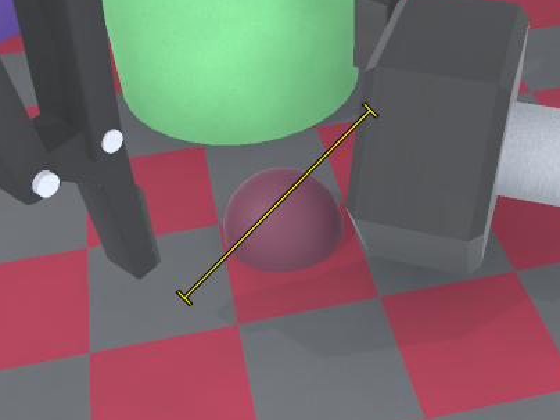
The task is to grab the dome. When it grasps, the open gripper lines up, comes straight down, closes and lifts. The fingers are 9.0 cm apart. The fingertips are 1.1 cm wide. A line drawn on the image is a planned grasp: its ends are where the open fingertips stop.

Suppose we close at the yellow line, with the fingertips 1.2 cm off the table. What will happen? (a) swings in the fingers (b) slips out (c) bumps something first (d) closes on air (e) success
b
